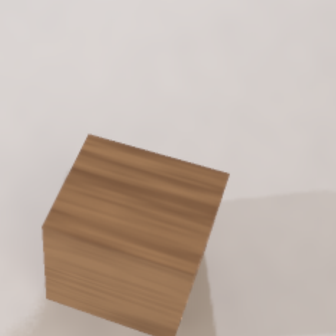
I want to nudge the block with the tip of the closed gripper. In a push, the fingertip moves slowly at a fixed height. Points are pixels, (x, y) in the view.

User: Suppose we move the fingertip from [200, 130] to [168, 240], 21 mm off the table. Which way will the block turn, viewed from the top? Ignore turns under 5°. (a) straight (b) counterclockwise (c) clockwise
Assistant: c
